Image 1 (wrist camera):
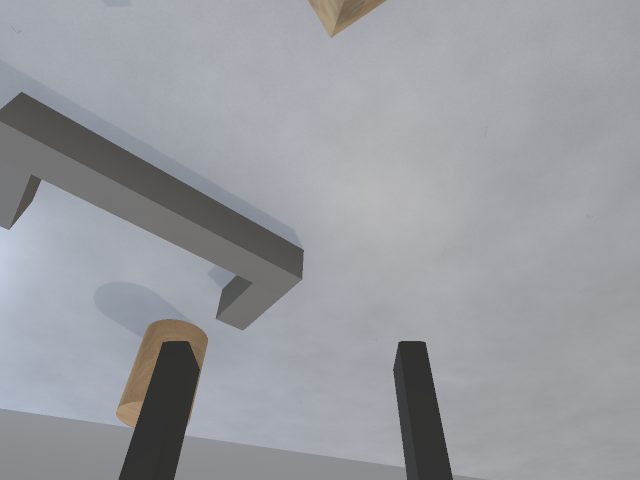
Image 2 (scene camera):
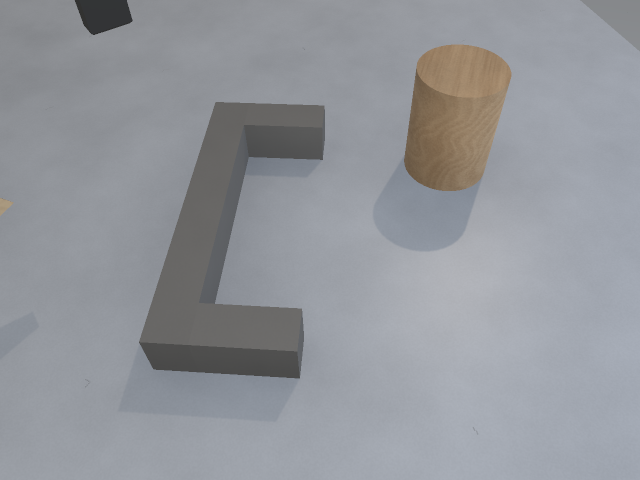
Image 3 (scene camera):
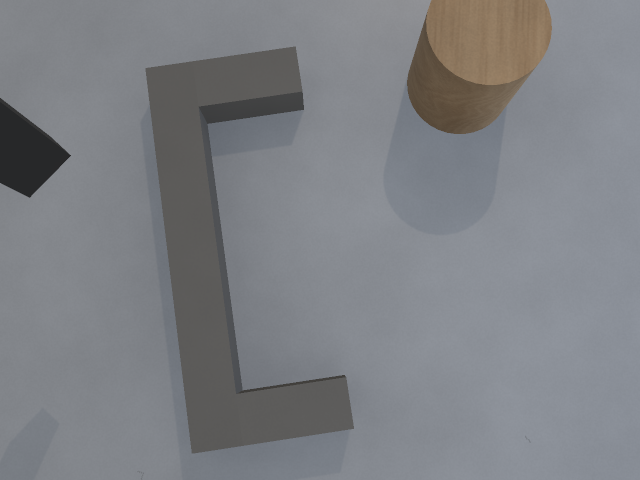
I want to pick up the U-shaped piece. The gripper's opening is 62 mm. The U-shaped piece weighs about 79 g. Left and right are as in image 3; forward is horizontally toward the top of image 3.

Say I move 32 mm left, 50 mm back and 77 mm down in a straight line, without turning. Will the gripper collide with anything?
No
